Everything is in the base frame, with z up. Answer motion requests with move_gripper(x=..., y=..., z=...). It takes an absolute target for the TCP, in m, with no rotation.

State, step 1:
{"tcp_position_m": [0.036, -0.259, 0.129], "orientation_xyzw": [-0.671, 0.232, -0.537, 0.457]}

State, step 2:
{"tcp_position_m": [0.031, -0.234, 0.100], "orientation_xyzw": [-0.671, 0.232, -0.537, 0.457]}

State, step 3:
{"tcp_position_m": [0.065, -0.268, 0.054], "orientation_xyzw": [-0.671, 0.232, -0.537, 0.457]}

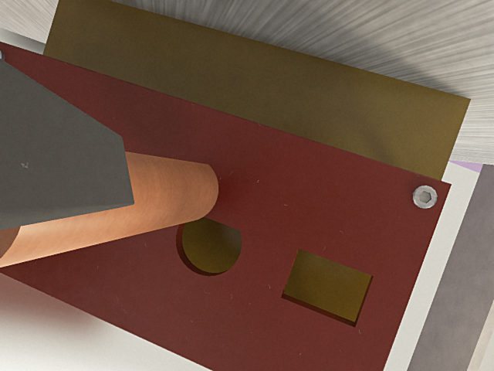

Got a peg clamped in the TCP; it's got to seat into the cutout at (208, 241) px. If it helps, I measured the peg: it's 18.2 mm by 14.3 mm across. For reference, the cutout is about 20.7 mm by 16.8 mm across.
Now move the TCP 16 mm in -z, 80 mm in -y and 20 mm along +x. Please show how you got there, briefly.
Now at [0.065, -0.268, 0.054]
Move by [0.020, -0.080, -0.016]
x: 0.065 + 0.020 = 0.085
y: -0.268 - 0.080 = -0.348
z: 0.054 - 0.016 = 0.038
So: move_gripper(x=0.085, y=-0.348, z=0.038)
